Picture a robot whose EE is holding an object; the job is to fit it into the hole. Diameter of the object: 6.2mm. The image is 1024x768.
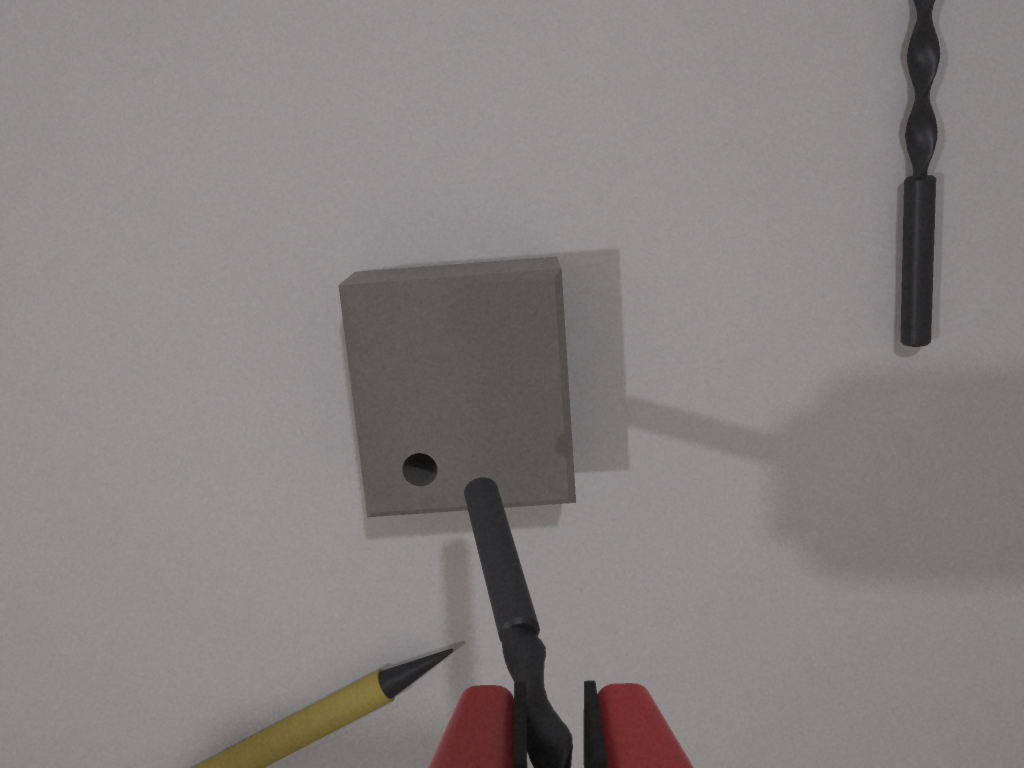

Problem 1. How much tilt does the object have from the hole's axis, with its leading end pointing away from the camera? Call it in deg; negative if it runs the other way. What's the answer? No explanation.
-13.5
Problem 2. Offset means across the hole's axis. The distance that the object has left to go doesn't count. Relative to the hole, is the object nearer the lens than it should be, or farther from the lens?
Nearer
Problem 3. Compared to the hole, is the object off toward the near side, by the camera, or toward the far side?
Toward the near side, 7.6 mm.
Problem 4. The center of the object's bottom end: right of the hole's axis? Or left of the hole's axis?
right
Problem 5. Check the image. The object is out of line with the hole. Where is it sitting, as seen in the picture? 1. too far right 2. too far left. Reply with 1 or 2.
1
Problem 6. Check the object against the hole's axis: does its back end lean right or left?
right
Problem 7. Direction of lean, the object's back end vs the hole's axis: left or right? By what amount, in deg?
right, 14.1°
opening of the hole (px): (419, 469)
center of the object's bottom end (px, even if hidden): (480, 489)
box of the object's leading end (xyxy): [466, 478, 493, 500]
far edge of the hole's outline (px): (416, 486)
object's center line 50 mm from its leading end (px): (541, 712)
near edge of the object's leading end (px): (483, 478)
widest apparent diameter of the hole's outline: 35 px
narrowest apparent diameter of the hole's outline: 33 px
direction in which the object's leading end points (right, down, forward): [-0.19, -0.50, 0.84]
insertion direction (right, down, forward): [0.00, -0.25, 0.97]
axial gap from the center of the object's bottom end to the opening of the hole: 24.1 mm
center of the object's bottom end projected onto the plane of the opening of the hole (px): (484, 446)
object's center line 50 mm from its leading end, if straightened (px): (466, 632)
